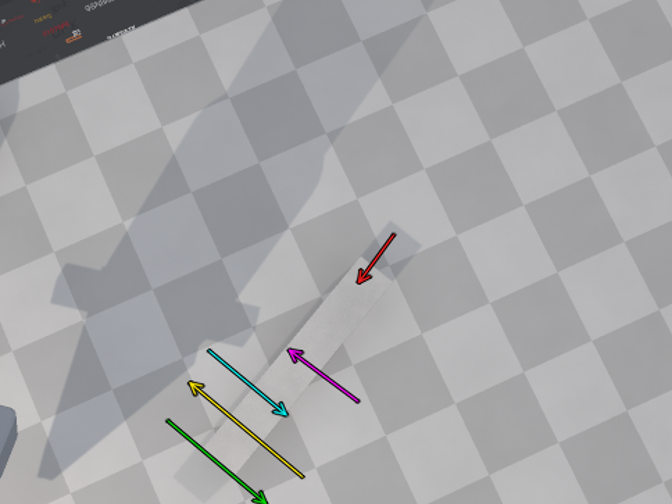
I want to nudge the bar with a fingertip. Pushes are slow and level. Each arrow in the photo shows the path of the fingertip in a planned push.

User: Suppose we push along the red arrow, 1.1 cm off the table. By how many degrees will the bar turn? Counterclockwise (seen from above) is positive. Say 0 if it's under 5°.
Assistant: 0
